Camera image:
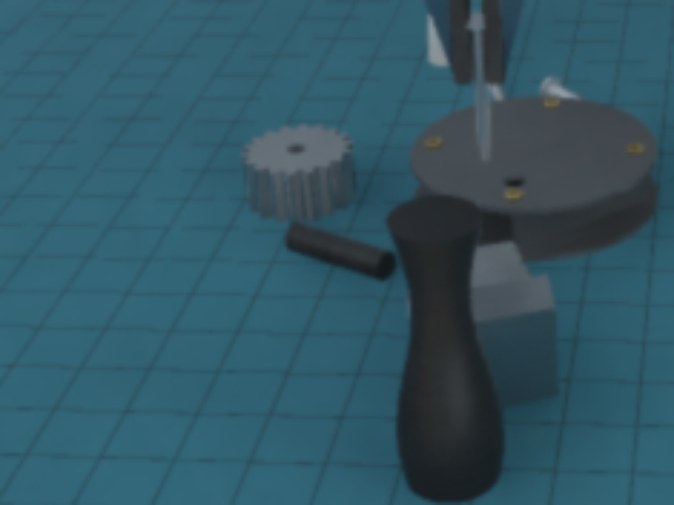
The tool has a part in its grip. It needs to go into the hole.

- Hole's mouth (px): [514, 181]
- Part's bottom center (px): [485, 163]
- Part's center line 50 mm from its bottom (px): [477, 31]
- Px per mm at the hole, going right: 2.9
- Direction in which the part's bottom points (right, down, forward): [0.02, 0.88, 0.47]
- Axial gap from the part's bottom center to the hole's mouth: 6 mm
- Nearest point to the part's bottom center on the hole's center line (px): [513, 166]

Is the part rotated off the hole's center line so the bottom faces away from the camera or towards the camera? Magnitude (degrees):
Away, 2.0°

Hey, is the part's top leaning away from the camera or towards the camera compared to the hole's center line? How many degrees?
Towards, 2.0°

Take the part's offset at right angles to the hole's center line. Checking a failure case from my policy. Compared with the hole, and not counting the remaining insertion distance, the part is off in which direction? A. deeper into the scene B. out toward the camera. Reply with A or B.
A
